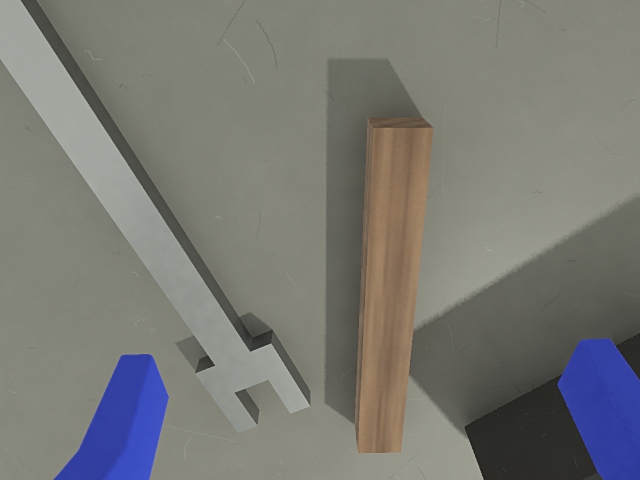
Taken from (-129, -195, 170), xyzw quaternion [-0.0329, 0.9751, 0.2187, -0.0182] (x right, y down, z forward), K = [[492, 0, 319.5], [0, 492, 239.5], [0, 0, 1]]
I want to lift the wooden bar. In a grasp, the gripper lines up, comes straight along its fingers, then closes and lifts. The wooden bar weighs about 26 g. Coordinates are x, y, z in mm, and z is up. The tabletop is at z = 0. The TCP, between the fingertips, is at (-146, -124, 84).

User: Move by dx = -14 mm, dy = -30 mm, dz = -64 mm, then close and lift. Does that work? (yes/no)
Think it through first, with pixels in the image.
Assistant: Open fingertips: (254, 167) and (541, 158)
Their height above the table: 21 mm
Way in: clear.
Between the pads: nothing. They close 2 mm short of it.
Answer: no

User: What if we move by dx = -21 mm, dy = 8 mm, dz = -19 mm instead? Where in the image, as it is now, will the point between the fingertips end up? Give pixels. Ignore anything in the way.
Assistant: (431, 351)

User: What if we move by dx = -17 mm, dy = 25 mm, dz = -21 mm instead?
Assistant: (406, 394)
